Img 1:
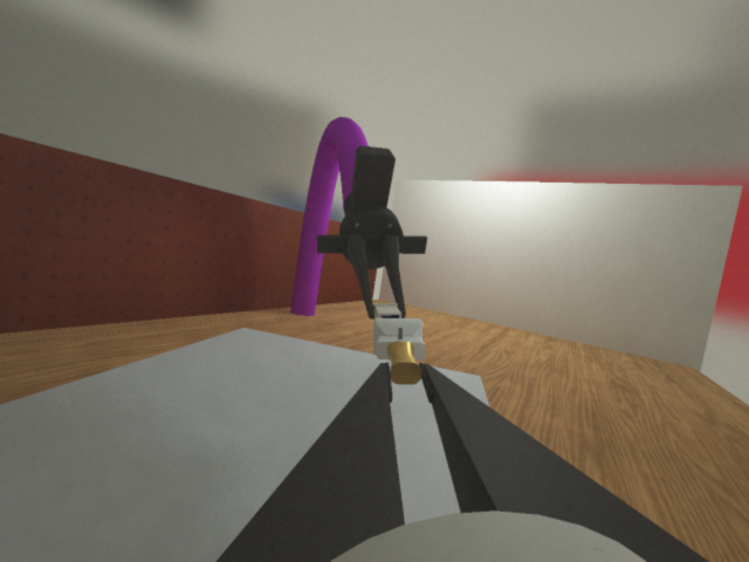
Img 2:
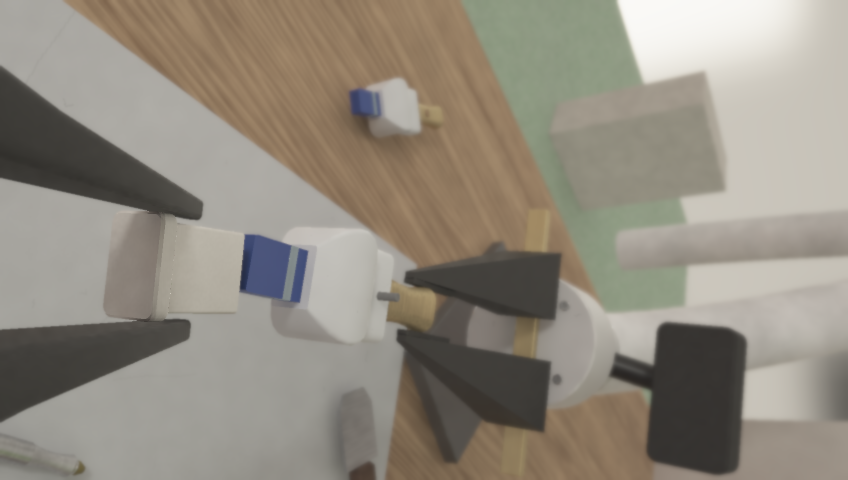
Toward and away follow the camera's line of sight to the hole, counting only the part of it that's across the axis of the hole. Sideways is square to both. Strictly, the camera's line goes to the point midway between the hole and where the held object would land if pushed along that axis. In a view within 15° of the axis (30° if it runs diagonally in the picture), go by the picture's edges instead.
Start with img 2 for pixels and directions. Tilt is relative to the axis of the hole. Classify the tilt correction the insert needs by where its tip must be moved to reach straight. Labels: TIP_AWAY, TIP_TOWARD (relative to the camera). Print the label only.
TIP_TOWARD
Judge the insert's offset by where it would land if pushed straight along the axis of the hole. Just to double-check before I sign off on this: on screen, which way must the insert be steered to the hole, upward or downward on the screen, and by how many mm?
Downward, 2.6 mm
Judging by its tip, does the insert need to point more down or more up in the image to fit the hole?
down
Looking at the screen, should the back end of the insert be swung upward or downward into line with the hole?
upward
